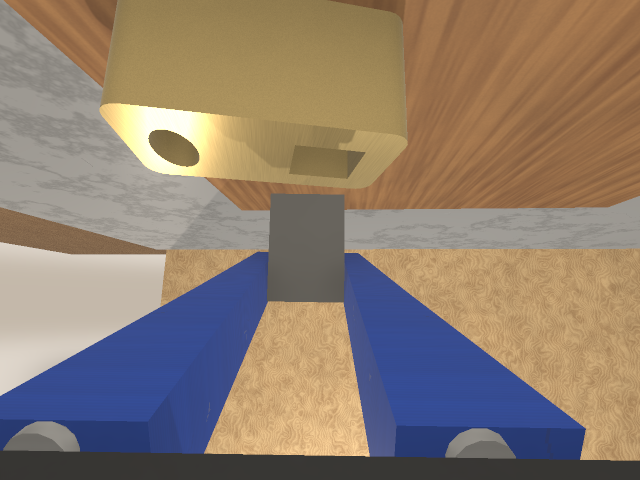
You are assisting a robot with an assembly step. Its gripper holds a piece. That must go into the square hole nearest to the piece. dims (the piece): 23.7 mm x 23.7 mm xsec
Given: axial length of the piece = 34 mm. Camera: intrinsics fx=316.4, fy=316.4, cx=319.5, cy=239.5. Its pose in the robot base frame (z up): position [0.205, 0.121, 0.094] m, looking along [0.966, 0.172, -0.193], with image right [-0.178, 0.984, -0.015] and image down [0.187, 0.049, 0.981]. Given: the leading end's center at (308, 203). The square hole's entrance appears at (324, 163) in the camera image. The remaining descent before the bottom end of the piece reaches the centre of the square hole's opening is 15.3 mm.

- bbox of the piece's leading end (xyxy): [270, 193, 344, 211]
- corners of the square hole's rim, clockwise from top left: (295, 145), (366, 152), (347, 178), (288, 173)
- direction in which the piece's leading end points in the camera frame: [0.01, -0.99, 0.14]
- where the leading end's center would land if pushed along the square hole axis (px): (309, 163)
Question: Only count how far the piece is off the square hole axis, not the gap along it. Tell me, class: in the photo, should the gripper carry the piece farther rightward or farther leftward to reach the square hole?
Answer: It should carry it farther rightward.
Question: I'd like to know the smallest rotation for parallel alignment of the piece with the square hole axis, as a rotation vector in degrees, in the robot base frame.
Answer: [1, -3, 0]
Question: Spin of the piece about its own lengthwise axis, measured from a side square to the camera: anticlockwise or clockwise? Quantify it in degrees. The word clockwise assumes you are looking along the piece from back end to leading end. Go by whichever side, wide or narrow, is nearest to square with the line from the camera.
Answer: 2 degrees anticlockwise
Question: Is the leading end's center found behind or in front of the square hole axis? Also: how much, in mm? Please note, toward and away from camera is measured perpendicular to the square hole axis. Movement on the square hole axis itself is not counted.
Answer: 0 mm
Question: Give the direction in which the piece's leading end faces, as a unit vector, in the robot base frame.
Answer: [-0.06, -0.01, -1.00]
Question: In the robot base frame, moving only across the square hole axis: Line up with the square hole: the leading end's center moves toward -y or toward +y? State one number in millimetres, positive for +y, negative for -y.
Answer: 5
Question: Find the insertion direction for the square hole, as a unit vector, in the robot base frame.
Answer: [0.00, 0.00, -1.00]
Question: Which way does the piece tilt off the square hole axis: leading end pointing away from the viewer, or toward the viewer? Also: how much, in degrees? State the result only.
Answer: 3 degrees toward
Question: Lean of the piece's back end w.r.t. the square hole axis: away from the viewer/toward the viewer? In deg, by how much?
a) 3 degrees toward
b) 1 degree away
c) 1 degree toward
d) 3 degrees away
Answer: d
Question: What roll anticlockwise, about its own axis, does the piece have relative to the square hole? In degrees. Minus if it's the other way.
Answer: 10
